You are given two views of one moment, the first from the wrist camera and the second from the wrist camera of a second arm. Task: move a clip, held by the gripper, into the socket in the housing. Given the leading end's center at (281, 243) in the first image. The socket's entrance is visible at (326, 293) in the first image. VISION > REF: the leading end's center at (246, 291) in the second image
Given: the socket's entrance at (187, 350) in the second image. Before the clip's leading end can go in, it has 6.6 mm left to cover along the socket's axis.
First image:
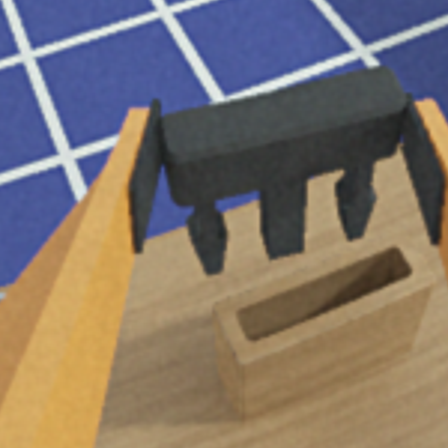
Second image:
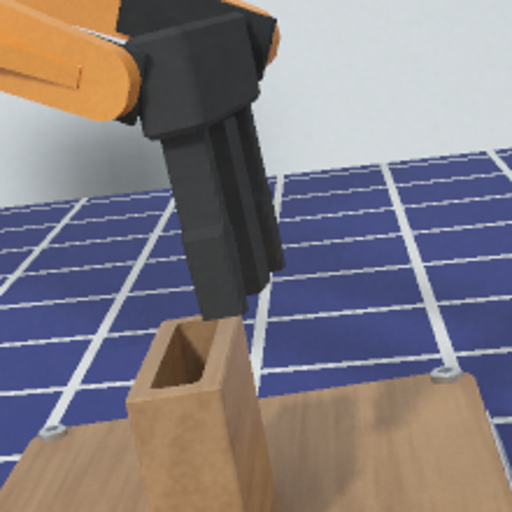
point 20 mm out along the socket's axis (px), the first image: (333, 239)
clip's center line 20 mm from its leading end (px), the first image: (282, 187)
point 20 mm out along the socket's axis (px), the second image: (162, 228)
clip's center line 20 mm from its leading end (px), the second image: (219, 169)
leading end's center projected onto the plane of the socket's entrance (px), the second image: (254, 331)
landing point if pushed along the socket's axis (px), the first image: (281, 260)
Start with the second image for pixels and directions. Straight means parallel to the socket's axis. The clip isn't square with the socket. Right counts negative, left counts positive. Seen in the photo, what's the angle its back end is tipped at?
2°
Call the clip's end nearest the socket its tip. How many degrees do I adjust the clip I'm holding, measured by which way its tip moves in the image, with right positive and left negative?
-2°
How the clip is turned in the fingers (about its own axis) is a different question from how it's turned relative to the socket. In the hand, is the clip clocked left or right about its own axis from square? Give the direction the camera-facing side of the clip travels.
right
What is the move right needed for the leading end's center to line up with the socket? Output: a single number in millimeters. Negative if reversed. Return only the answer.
-11.0
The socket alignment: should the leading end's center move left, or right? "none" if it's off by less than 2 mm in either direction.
left
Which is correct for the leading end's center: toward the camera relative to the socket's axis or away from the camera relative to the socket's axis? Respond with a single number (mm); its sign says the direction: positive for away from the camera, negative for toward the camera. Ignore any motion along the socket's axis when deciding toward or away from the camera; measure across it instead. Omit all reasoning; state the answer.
+3.3
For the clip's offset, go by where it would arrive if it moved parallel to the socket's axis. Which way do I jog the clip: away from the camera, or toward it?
toward
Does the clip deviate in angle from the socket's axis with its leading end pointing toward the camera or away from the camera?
toward
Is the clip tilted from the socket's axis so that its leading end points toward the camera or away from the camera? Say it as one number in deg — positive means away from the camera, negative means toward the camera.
-2
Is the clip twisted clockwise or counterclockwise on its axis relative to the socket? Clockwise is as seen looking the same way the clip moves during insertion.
clockwise
